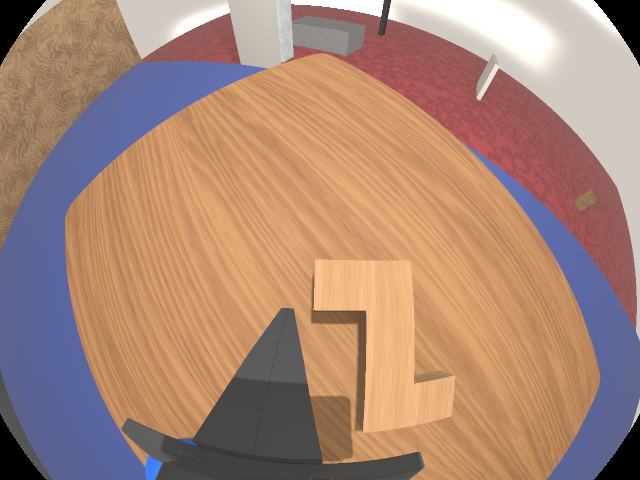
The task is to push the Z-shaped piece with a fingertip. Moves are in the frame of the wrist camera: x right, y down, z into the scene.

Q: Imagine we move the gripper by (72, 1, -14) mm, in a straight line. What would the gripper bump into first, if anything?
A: The Z-shaped piece

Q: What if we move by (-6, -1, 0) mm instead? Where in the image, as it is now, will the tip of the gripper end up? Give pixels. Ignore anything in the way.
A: (277, 316)

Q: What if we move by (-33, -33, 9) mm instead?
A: (237, 259)

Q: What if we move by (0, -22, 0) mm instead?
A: (287, 281)
